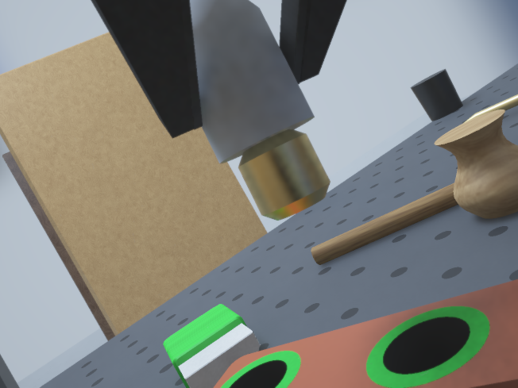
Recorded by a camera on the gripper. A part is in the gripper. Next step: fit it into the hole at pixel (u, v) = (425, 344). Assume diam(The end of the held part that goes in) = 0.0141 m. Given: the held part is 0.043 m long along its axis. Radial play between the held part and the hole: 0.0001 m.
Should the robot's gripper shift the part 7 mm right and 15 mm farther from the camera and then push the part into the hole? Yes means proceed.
No. That move goes the wrong way. Tilt the part's upper end 3° left and 4° closer to the camera, pivoting on its tip. Move the part 7 mm right and 15 mm closer to the camera. Then guide it straight in.

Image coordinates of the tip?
(300, 208)

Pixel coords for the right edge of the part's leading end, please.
(325, 196)

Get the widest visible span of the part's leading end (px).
54 px

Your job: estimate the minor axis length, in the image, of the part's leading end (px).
5 px

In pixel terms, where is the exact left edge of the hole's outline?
(384, 365)

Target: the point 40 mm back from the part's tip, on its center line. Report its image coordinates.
(205, 17)

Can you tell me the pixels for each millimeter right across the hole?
6.5

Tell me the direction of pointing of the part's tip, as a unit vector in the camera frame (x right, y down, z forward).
[0.44, 0.89, -0.06]

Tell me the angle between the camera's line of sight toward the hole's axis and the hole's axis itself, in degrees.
63°

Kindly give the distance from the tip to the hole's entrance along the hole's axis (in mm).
25 mm

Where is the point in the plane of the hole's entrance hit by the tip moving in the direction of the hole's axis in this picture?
(368, 327)
